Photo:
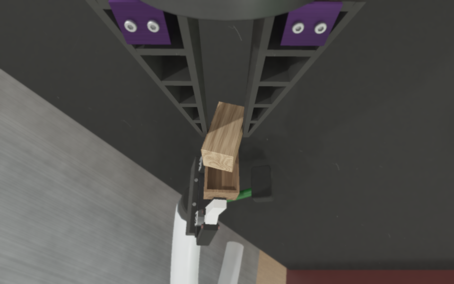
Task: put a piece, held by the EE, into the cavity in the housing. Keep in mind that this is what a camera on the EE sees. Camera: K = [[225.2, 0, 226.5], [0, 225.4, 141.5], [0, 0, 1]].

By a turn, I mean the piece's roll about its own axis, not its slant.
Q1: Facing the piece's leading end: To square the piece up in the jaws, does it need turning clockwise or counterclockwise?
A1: clockwise
